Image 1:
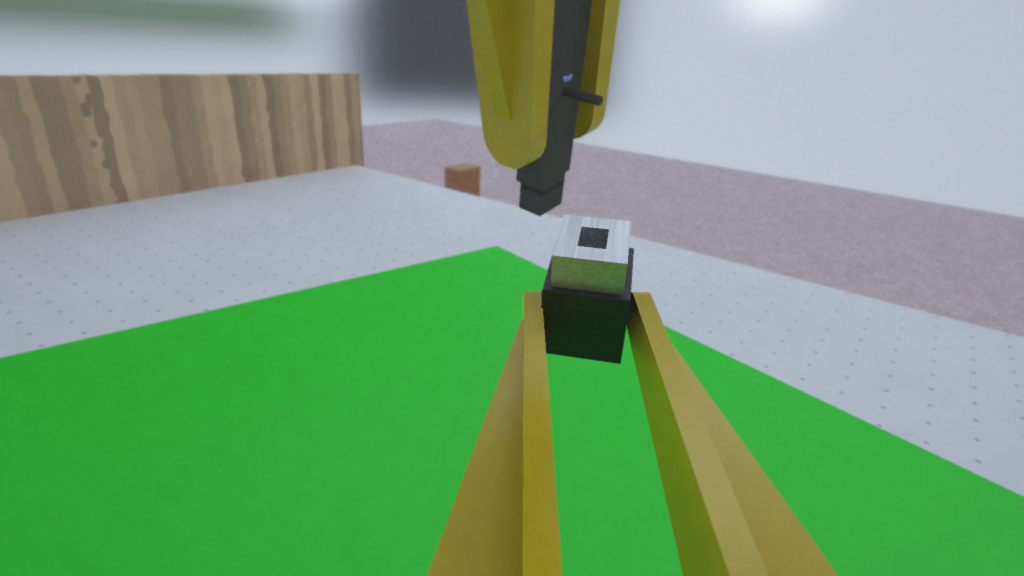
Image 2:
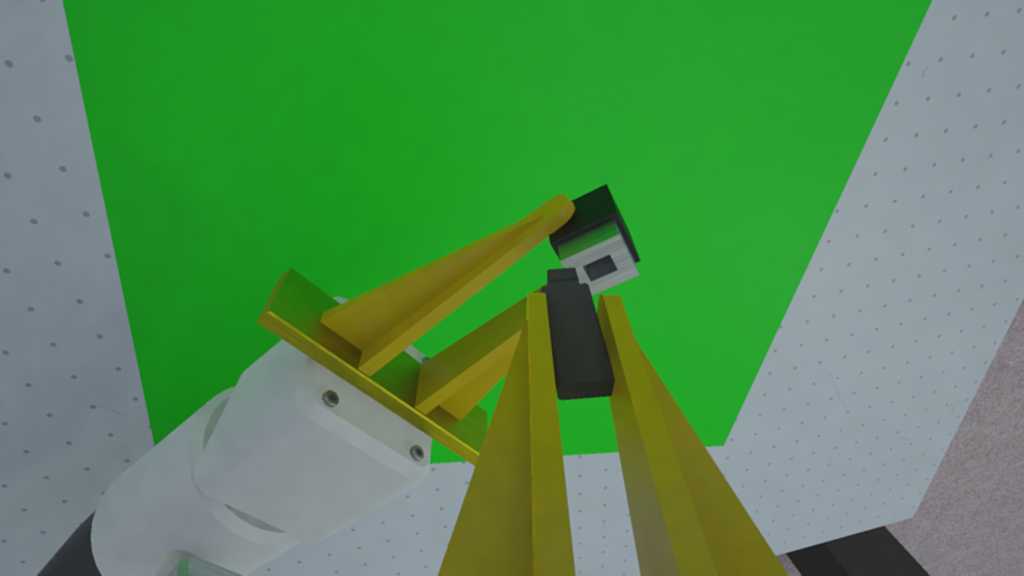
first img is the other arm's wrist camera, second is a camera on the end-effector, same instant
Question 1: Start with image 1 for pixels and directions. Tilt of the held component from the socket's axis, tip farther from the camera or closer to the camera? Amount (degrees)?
Closer, 1°

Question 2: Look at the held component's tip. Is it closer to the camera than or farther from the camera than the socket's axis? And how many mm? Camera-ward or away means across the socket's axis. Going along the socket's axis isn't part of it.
Closer, 6.5 mm

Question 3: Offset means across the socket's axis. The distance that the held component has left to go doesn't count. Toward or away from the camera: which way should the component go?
Away from the camera

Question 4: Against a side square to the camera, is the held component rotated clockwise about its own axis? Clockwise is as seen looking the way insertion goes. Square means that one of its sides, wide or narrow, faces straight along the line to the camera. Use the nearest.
Yes

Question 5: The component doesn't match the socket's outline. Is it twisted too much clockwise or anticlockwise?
clockwise

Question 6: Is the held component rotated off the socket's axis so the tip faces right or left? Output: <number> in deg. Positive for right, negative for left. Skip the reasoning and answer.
-4

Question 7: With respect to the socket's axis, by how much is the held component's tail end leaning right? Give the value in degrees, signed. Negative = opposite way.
4

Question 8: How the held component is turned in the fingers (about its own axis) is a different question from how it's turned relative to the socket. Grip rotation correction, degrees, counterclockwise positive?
-4°

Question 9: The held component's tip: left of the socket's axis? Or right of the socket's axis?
Left

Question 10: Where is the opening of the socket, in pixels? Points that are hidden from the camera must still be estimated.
(593, 237)

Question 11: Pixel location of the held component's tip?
(540, 206)

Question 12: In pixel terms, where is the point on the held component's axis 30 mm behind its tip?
(559, 21)

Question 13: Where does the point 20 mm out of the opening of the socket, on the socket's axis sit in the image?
(603, 139)

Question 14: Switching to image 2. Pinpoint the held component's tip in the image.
(561, 275)

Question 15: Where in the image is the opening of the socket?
(600, 268)

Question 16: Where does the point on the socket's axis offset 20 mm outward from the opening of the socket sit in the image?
(613, 318)

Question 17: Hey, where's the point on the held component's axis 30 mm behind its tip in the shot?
(582, 372)

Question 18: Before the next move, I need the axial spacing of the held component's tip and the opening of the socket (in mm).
9.8 mm

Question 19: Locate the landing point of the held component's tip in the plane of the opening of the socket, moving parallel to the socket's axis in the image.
(557, 252)

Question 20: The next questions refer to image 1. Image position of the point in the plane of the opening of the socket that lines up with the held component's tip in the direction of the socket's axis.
(538, 252)
